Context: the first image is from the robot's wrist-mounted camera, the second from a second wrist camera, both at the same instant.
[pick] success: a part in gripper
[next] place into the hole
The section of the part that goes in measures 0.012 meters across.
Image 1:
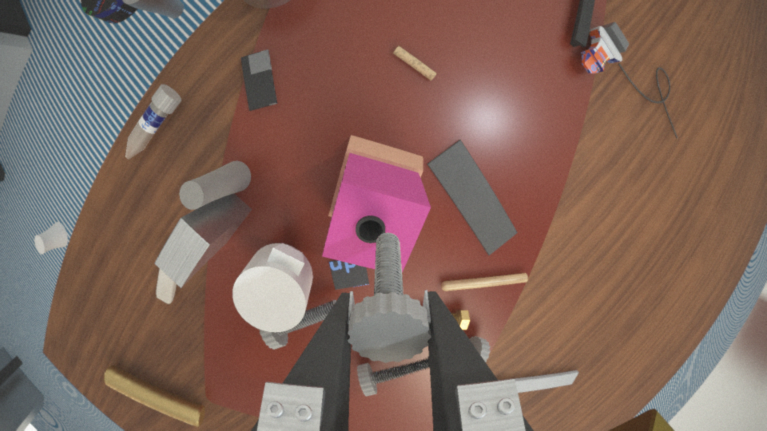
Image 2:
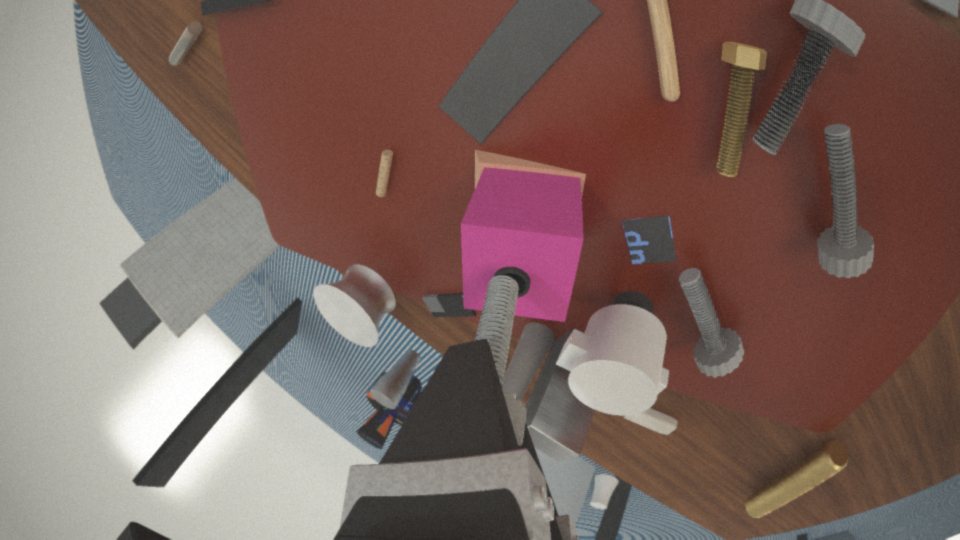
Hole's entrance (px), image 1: [370, 230]
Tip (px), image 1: [387, 242]
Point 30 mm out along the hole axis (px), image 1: [369, 266]
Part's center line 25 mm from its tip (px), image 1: [388, 273]
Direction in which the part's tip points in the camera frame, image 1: [-0.01, -0.48, 0.88]
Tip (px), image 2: [503, 285]
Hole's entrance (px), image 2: [511, 284]
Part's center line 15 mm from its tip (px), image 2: [497, 315]
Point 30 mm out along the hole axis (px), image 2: [500, 340]
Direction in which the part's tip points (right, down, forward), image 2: [0.17, -0.67, 0.72]
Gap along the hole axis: 0.010 m
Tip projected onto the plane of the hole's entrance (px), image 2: [507, 268]
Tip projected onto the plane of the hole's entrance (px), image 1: [387, 231]
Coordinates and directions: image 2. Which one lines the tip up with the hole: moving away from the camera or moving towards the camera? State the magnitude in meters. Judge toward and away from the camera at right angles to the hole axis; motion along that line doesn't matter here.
0.008 m away
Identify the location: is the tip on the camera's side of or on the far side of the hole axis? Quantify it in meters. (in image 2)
0.008 m to the camera's side
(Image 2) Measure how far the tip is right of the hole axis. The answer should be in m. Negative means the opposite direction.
-0.003
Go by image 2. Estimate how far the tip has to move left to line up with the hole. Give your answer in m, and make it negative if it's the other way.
-0.003
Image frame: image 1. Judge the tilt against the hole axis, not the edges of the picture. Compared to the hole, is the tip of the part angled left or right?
Right.
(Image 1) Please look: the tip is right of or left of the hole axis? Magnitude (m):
0.009 m right
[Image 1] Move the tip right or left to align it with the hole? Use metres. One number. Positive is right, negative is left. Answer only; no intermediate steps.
-0.009
